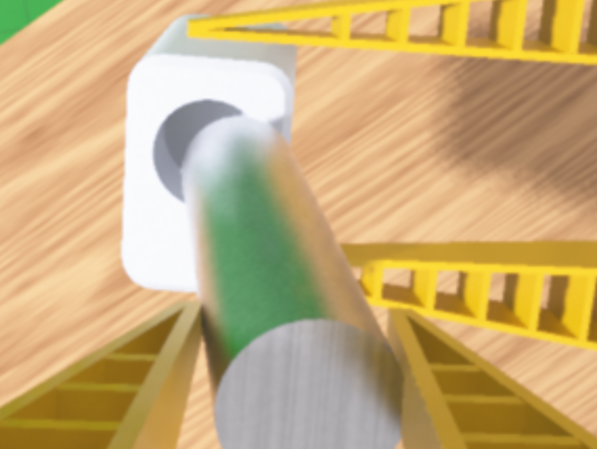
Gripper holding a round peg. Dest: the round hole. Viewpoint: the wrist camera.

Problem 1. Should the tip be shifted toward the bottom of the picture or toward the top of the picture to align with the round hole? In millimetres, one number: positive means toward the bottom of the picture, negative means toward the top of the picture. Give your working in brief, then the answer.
Tip at (239, 172), round hole at (209, 155)
Gap along the axis ≈ 10.4 mm
Pushed straight in, it lands at (242, 156)
Its miss has a component of 1.3 px toward the bottom of the picture
Scale that way ≈ 6.12 px/mm
Offset = 1.3 / 6.12 = 0.2 mm
So: -0.2

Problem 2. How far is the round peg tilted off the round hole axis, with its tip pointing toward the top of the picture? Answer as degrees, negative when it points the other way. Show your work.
Tip at (239, 172)
50 mm back along its center line: (274, 287)
If it were straight, that would be at (213, 283)
The difference has a component of 5.0 px toward the bottom of the picture
At about 8.39 px/mm, that's 5.0 / 8.39 = 0.6 mm
Its tail end leans asin(0.6 / 50) = 1° that way, so its tip points toward the top of the picture
So: 1

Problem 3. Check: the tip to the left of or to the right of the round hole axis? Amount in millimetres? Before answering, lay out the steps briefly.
Tip at (239, 172), round hole at (209, 155)
Gap along the axis ≈ 10.4 mm
Pushed straight in, it lands at (242, 156)
Its miss has a component of 33.8 px to the right
Scale that way ≈ 6.27 px/mm
Offset = 33.8 / 6.27 = 5.4 mm
So: right, 5.4 mm

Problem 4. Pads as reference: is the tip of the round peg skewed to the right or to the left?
left

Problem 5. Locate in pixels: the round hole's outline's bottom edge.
(210, 210)

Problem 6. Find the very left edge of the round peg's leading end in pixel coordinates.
(181, 175)

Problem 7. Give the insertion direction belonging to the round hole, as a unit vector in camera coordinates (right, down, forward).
[-0.01, -0.30, 0.95]

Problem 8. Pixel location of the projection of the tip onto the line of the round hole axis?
(203, 171)
